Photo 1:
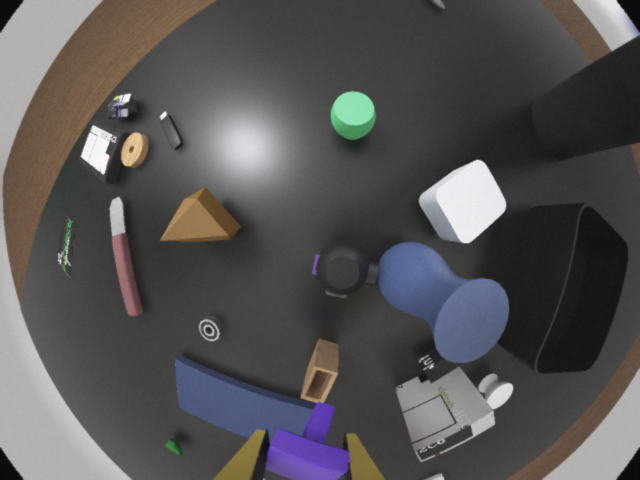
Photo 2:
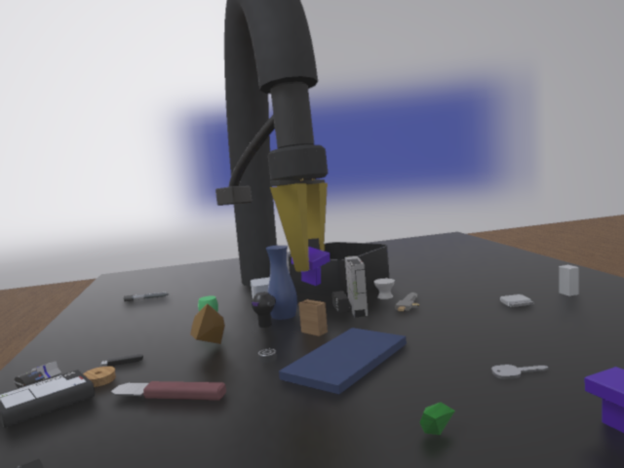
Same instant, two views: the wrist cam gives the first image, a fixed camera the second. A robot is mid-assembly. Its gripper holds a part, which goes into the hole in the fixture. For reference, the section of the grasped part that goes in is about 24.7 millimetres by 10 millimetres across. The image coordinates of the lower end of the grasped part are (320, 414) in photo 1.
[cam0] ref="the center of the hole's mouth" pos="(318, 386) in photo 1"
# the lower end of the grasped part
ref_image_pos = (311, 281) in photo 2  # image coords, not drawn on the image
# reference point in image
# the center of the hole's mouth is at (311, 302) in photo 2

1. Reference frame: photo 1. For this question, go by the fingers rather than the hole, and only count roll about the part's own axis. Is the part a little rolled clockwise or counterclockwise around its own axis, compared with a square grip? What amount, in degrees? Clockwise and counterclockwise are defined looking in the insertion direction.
clockwise, 15 degrees
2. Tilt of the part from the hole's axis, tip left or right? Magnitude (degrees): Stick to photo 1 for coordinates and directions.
right, 9 degrees
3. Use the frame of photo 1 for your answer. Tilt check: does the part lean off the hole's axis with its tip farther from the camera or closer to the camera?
closer
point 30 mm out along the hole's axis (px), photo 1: (314, 417)
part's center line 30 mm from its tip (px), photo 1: (305, 457)
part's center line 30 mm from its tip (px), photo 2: (310, 260)
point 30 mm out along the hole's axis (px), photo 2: (309, 280)
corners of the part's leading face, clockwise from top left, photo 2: (301, 280), (306, 277), (321, 282), (316, 285)
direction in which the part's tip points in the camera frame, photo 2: [0.02, 0.93, 0.36]
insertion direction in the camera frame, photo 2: [0.09, 0.98, 0.15]
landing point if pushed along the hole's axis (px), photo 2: (313, 302)
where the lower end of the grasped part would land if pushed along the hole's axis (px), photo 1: (323, 387)
